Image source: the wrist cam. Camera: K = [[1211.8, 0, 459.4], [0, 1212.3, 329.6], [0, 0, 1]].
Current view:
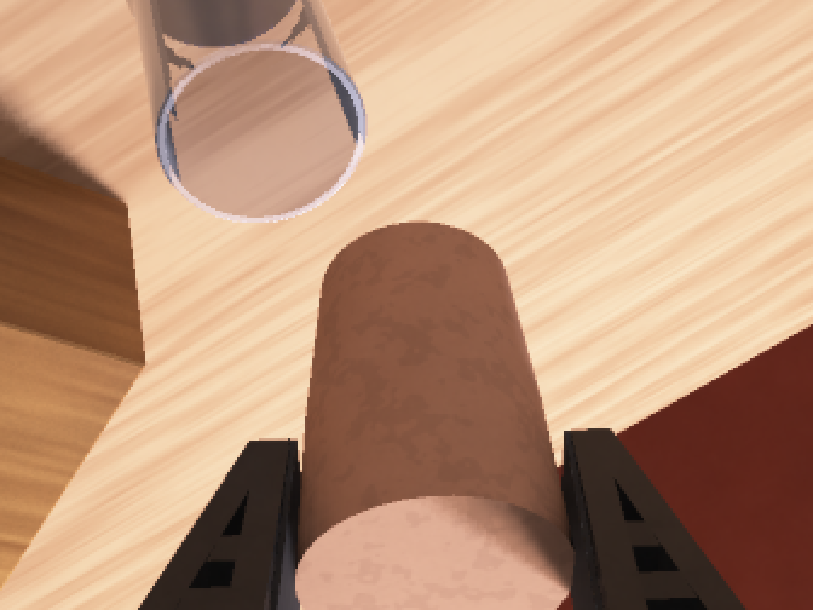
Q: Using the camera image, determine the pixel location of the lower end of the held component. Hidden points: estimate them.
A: (415, 293)
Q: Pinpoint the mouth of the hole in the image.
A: (263, 137)
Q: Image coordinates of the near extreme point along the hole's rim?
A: (233, 55)
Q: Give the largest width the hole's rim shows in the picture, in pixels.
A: 194 px
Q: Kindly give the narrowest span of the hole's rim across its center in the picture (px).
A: 165 px
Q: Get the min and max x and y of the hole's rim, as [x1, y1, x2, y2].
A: [165, 49, 358, 217]
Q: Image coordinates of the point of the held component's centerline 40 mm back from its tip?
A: (435, 566)
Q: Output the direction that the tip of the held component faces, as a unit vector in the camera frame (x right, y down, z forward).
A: [-0.08, -0.71, 0.70]
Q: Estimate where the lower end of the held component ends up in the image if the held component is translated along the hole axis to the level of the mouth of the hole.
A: (357, 143)
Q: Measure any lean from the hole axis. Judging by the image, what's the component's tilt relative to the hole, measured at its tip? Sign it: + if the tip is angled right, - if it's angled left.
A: 11°
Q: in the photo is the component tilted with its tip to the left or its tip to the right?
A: right
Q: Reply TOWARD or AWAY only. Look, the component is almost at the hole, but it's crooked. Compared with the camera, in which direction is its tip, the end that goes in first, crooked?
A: TOWARD
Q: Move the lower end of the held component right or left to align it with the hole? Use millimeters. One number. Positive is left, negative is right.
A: 12.4
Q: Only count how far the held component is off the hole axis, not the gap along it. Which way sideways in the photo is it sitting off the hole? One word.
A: right
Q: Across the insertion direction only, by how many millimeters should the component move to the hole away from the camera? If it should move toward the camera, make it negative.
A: -5.7 mm
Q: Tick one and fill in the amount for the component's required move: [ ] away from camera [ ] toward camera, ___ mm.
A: Toward camera, 5.7 mm
